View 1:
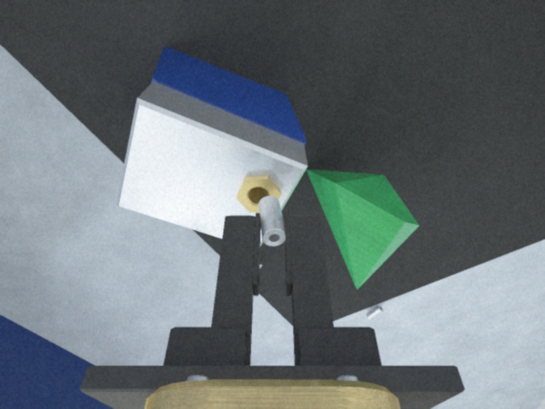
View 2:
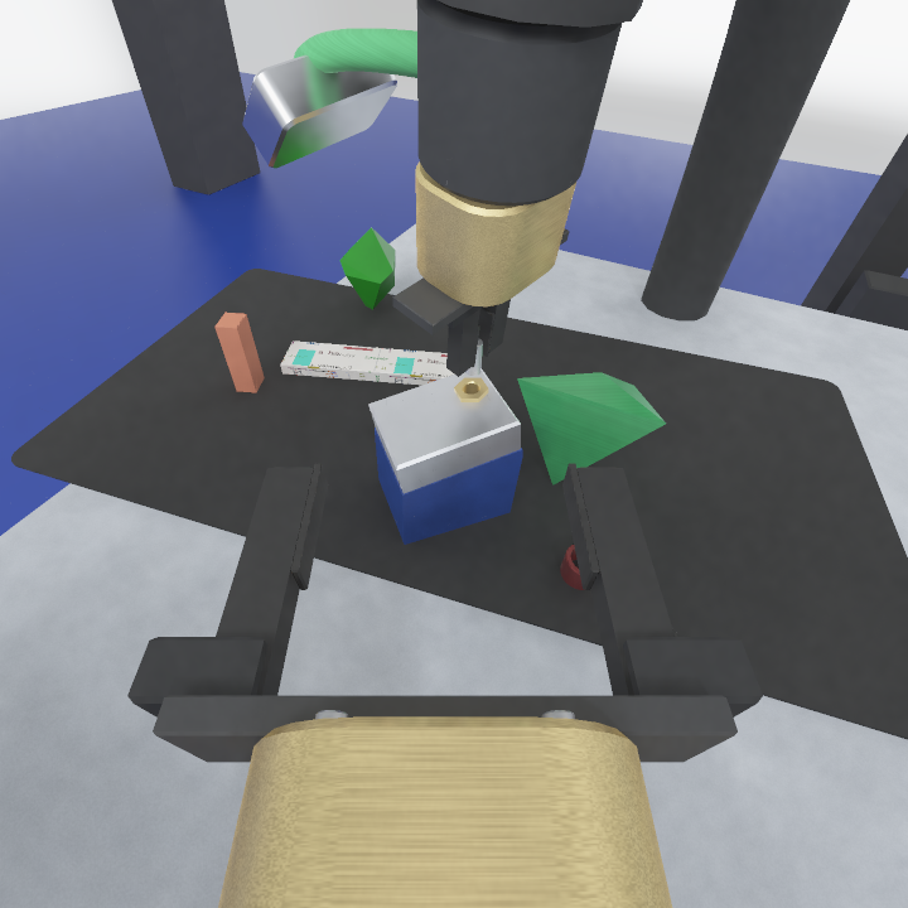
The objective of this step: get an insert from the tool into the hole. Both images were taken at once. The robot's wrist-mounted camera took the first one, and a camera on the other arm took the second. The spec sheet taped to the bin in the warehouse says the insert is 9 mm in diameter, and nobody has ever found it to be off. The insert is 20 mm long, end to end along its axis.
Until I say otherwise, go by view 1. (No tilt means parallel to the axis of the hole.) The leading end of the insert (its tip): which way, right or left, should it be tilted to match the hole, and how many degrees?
Right, 6°

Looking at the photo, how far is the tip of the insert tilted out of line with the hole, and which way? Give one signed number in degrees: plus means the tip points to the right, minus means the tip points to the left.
-6°

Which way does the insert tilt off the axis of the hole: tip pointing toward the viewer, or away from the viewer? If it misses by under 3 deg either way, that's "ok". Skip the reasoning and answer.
ok

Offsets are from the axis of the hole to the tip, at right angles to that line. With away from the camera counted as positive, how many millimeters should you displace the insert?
2.2 mm
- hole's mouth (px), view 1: x=258, y=196
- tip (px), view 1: x=269, y=204
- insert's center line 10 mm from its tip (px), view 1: x=271, y=220
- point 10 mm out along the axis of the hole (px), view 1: x=257, y=210
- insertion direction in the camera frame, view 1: [0.00, -0.60, 0.80]
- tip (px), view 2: x=473, y=371
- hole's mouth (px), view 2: x=471, y=387
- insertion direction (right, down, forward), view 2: [0.11, 0.64, 0.76]
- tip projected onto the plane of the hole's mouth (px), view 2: x=474, y=382
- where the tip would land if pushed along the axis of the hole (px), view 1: x=269, y=193
